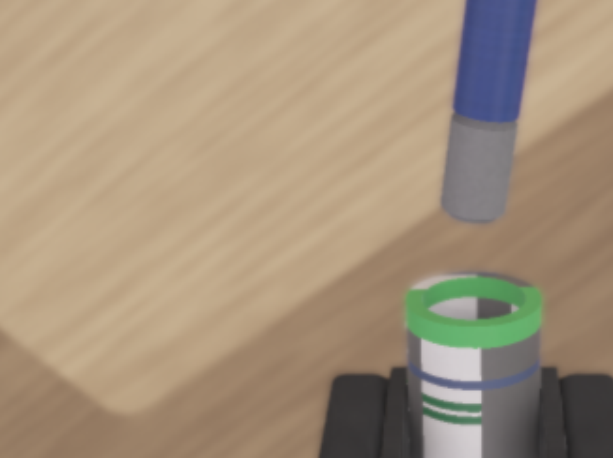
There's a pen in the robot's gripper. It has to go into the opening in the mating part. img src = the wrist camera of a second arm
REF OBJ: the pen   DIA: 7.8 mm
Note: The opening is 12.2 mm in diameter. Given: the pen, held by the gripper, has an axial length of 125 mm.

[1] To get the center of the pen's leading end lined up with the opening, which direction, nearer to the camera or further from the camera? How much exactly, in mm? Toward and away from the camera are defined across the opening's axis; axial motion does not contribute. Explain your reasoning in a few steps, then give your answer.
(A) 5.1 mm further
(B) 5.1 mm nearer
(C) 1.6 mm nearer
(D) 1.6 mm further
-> Leading end at (471, 215), opening at (473, 297)
Gap along the axis ≈ 8.3 mm
Pushed straight in, it lands at (471, 280)
Its miss has a component of 17.2 px further from the camera
Scale that way ≈ 3.38 px/mm
Offset = 17.2 / 3.38 = 5.1 mm
=> B

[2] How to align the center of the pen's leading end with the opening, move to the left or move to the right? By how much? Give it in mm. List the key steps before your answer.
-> Leading end at (471, 215), opening at (473, 297)
Gap along the axis ≈ 8.3 mm
Pushed straight in, it lands at (471, 280)
Its miss has a component of 1.7 px to the left
Scale that way ≈ 8.45 px/mm
Offset = 1.7 / 8.45 = 0.2 mm
=> Right, 0.2 mm

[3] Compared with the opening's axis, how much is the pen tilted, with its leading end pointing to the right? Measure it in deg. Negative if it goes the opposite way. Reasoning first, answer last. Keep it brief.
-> Leading end at (471, 215)
20 mm back along its center line: (495, 45)
If it were straight, that would be at (470, 43)
The difference has a component of 24.3 px to the right
At about 9.13 px/mm, that's 24.3 / 9.13 = 2.7 mm
Its tail end leans asin(2.7 / 20) = 8° that way, so its leading end points to the left
=> -8
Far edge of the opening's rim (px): (473, 277)
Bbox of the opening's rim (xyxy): [421, 277, 525, 319]
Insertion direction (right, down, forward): [0.00, 0.90, 0.44]
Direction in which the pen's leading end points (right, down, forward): [-0.13, 0.88, 0.45]
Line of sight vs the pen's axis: 69°
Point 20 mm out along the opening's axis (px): (472, 130)
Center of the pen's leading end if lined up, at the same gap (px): (473, 230)
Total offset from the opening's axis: 5.1 mm
